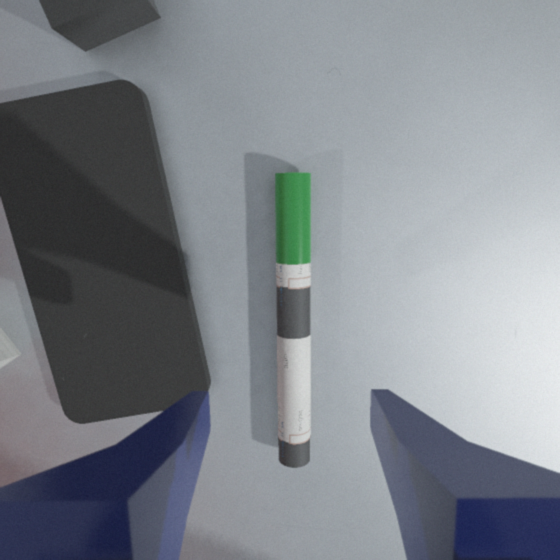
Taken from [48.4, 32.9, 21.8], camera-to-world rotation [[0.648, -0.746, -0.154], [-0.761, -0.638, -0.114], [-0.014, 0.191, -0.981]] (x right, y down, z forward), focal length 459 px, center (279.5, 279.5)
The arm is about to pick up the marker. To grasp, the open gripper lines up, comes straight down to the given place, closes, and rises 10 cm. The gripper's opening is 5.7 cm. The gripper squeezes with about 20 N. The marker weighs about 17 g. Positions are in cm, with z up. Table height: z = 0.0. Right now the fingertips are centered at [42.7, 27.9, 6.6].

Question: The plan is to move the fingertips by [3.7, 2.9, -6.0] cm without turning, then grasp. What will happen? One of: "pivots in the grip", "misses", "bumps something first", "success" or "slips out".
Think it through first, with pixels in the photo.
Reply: Open fingertips: [232, 255] and [355, 253]
Their height above the table: 0.6 cm
Way in: clear.
The fingers overlap it by 1.0 cm from their tips.
Width at the pads: 1.5 cm
Once gripped, the pads press on it head-on.
Weight: about 17 g
Center of mass: [293, 323], 3.2 cm horizontally from the middle of where it's gripped
The pads can hold that.
Answer: success

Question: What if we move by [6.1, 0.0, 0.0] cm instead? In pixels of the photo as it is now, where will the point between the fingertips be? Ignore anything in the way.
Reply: [407, 282]

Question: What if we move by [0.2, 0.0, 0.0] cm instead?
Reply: [294, 404]

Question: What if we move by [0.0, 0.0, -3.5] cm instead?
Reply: [289, 371]

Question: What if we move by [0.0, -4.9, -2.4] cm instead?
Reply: [377, 452]
